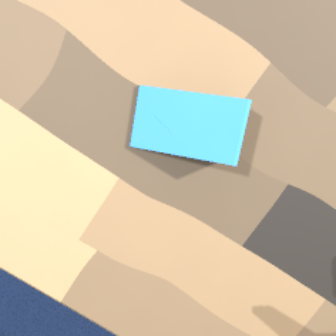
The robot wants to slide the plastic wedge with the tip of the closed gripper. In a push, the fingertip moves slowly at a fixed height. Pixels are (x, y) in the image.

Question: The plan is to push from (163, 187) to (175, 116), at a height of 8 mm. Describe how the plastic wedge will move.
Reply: It slides, and turns clockwise by about 30° (seen from above).
